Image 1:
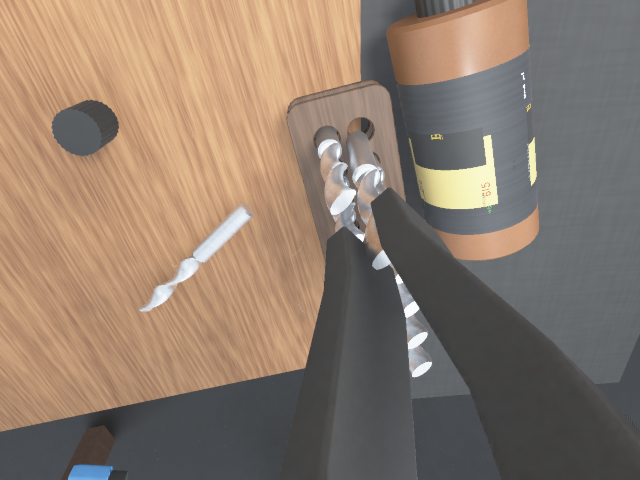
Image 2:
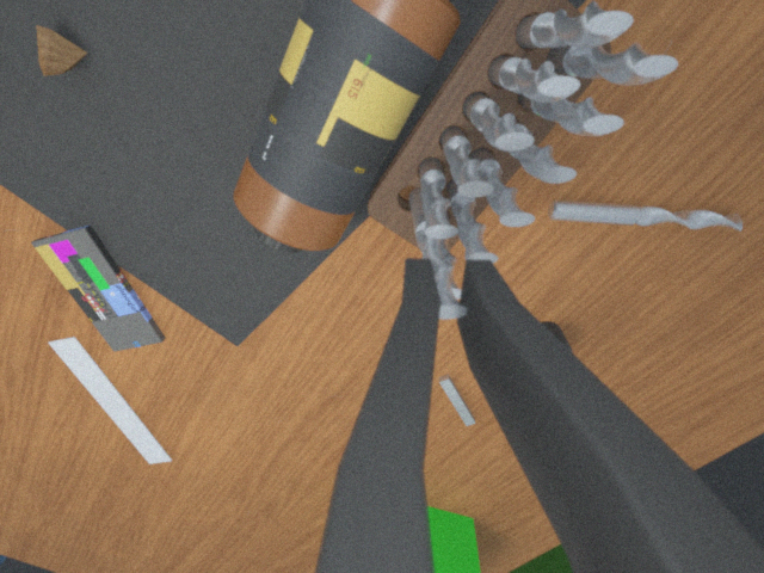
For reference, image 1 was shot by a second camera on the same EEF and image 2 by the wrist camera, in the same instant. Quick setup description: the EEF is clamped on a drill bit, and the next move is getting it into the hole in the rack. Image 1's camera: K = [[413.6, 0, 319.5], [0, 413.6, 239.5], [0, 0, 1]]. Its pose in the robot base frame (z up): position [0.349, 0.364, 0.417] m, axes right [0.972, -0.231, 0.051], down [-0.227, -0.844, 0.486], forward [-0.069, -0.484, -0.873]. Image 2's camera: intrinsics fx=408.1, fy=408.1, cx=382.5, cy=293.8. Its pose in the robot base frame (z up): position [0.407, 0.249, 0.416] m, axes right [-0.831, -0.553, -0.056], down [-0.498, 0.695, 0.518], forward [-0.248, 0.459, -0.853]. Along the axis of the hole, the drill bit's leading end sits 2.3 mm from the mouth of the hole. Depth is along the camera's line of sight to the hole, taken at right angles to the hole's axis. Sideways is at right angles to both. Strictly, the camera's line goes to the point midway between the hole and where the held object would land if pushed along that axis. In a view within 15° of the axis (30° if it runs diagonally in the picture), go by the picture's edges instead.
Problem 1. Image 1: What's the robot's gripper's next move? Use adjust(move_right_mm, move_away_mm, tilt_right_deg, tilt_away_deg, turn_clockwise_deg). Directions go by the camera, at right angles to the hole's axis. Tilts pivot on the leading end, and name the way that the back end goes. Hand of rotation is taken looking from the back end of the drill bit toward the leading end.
adjust(4.0, -3.0, 3, -1, 0)
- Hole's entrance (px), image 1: (360, 131)
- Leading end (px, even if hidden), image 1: (357, 141)
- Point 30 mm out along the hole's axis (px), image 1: (370, 148)
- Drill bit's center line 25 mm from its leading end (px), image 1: (361, 158)
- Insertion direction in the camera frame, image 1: [-0.05, -0.49, 0.87]
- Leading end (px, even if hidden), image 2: (419, 197)
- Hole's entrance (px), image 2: (410, 199)
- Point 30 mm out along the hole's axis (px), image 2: (410, 220)
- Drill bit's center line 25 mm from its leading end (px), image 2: (424, 215)
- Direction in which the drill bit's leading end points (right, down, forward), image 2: [-0.01, -0.52, 0.85]
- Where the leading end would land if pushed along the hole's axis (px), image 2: (419, 196)
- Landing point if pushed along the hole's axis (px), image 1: (356, 140)
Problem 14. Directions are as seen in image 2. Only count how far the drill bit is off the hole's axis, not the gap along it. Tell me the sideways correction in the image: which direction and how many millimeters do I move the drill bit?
Left, 4.8 mm
